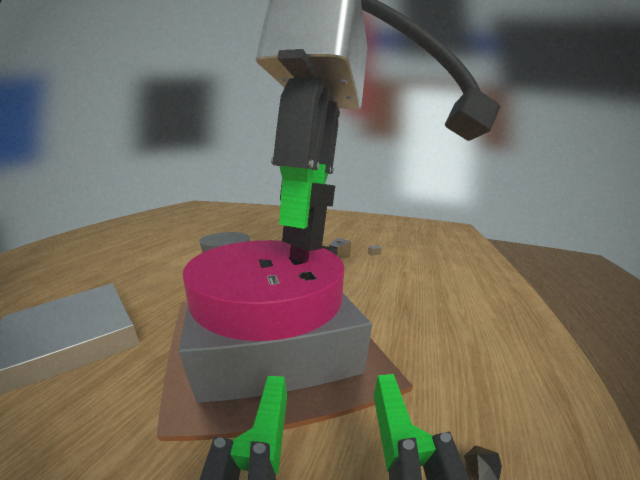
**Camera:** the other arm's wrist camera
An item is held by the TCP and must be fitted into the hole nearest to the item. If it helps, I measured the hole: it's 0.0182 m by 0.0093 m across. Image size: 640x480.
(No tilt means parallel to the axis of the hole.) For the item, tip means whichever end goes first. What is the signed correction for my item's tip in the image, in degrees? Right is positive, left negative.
6°
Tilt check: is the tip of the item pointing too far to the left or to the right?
left
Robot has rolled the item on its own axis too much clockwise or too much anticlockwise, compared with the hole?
anticlockwise
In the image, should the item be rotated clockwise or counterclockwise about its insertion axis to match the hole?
clockwise
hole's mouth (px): (296, 260)
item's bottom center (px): (299, 259)
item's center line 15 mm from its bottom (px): (301, 240)
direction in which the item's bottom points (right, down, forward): [-0.12, 0.97, 0.23]
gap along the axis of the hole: 0.7 mm
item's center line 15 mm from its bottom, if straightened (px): (299, 240)
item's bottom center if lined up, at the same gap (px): (296, 259)
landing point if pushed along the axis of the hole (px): (299, 260)
